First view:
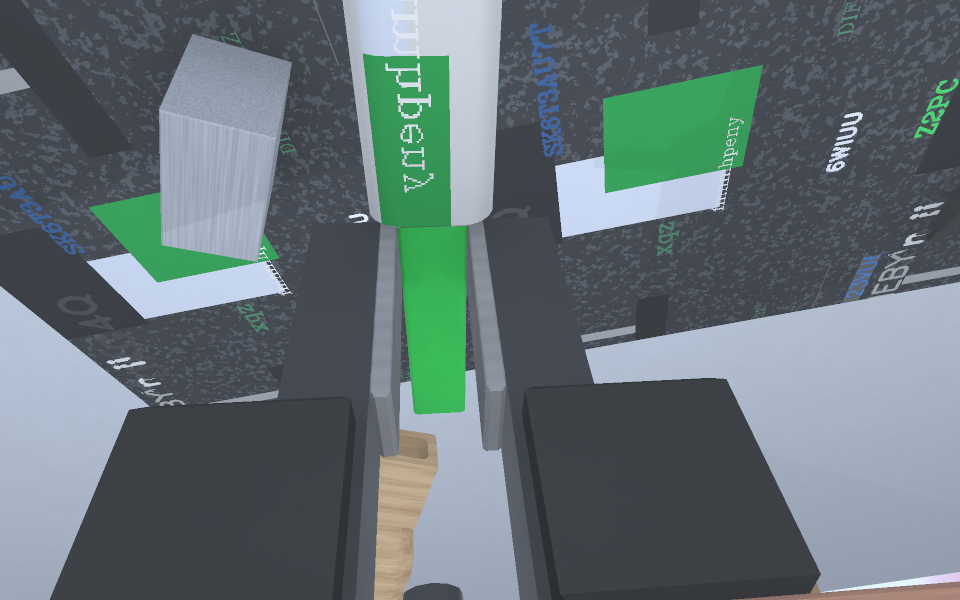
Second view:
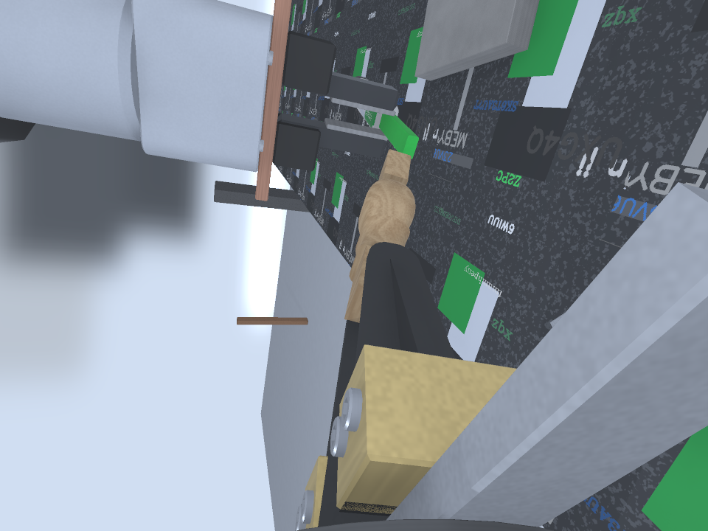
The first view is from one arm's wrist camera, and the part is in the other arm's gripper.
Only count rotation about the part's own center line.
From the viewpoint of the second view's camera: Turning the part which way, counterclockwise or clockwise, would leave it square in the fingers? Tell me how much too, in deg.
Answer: counterclockwise, 1 degree
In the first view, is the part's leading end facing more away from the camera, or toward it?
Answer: toward
